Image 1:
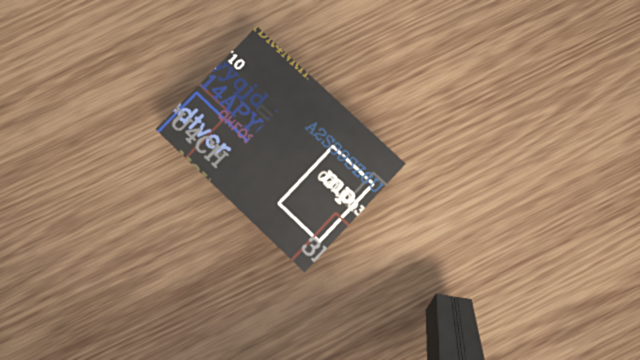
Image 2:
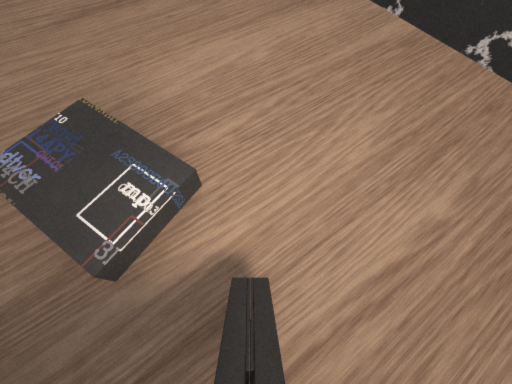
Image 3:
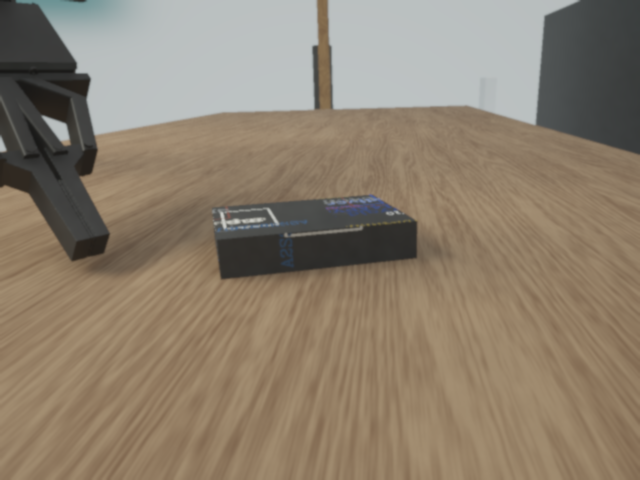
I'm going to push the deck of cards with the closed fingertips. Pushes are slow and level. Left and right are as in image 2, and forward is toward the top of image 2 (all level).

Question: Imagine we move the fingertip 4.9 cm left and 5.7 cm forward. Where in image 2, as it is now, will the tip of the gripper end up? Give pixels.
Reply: (159, 176)

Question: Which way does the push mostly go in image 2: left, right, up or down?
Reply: up

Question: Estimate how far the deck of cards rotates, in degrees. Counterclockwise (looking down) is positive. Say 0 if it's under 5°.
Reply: 16
